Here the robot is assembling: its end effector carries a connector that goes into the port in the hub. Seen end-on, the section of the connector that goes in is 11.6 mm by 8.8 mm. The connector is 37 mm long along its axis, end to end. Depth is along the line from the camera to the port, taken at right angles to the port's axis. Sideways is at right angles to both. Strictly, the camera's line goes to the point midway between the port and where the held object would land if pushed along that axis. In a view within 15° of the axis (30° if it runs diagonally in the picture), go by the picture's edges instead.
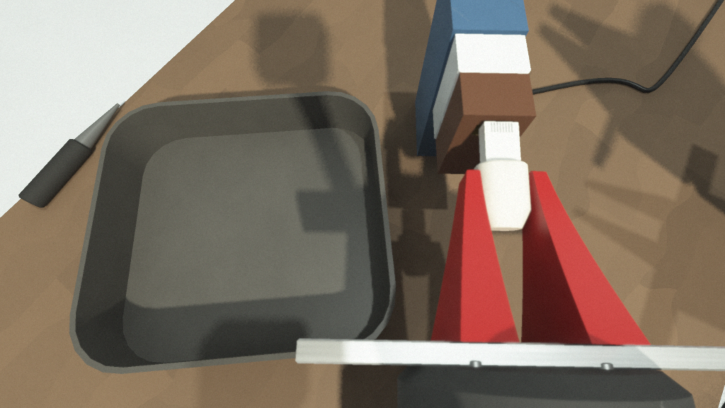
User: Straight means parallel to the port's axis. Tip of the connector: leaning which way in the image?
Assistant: Right
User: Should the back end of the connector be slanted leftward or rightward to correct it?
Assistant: It should be slanted rightward.
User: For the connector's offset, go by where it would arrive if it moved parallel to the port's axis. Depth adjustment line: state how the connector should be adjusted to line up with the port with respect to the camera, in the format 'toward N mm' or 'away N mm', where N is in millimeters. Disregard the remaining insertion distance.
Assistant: away 4 mm
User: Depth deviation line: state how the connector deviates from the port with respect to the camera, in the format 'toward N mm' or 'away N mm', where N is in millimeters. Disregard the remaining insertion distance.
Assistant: toward 4 mm
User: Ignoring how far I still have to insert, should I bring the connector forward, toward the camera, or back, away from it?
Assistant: I should bring it back.
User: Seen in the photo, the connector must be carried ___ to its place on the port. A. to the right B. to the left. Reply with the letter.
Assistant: B
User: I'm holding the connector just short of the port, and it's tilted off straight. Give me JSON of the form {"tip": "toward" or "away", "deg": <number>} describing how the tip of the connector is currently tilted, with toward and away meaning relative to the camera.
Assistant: {"tip": "toward", "deg": 8}
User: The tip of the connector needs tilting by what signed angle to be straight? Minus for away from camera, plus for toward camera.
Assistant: -8°
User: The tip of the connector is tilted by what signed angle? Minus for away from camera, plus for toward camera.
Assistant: +8°
